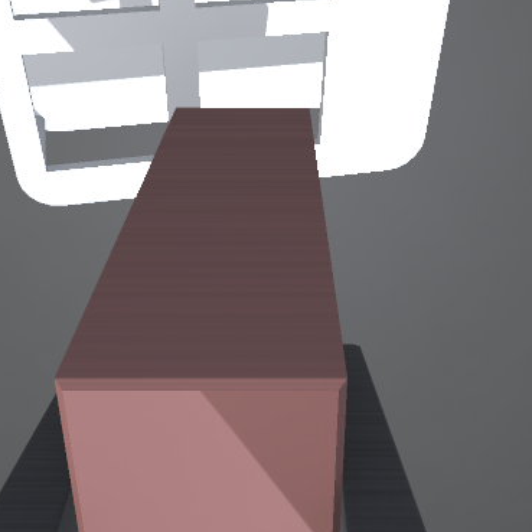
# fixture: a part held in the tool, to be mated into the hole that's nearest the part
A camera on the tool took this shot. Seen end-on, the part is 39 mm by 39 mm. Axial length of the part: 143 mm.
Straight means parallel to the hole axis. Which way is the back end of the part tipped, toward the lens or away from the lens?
Toward the lens
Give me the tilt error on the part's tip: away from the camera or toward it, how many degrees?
Away from the camera, 19°
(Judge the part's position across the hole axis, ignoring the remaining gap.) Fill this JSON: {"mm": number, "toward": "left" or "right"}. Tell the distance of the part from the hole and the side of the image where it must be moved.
{"mm": 13.6, "toward": "right"}
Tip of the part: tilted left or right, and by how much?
Right by 7°
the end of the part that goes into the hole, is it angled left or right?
right
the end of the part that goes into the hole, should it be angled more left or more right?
left
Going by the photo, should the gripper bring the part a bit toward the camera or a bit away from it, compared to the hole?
A bit toward the camera, 2.5 mm.
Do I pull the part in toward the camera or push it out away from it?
Pull it in toward the camera, 2.5 mm.
